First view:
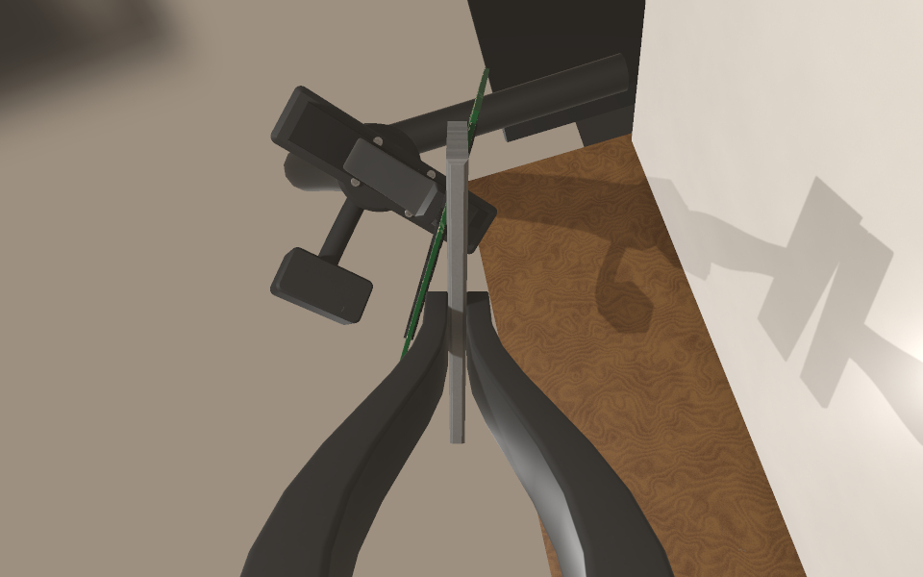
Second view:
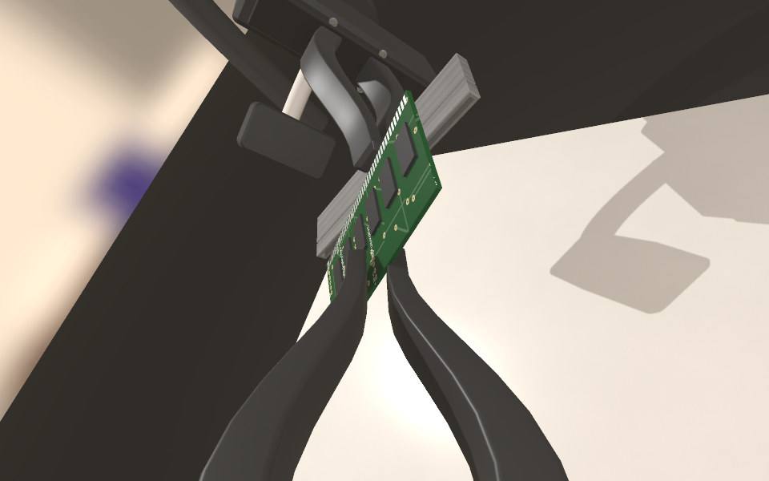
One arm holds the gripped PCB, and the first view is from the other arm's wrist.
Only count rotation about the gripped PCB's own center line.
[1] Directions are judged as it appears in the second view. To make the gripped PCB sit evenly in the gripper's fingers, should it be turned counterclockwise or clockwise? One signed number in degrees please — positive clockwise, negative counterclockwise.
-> -21
